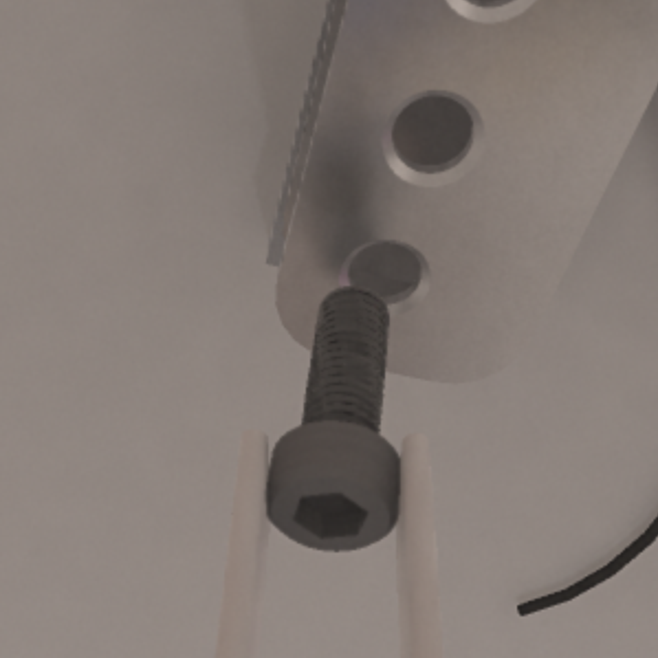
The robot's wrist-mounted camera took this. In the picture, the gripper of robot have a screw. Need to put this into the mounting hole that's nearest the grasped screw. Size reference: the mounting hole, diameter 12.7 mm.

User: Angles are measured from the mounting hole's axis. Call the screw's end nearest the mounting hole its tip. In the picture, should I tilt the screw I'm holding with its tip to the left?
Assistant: Yes
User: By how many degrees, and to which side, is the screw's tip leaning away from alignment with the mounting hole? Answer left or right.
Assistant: 4 degrees, right
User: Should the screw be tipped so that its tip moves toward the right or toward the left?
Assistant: Its tip should move toward the left.
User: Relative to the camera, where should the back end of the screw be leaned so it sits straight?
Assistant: Toward the camera
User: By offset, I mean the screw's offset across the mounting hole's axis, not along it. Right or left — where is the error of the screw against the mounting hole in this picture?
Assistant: Left
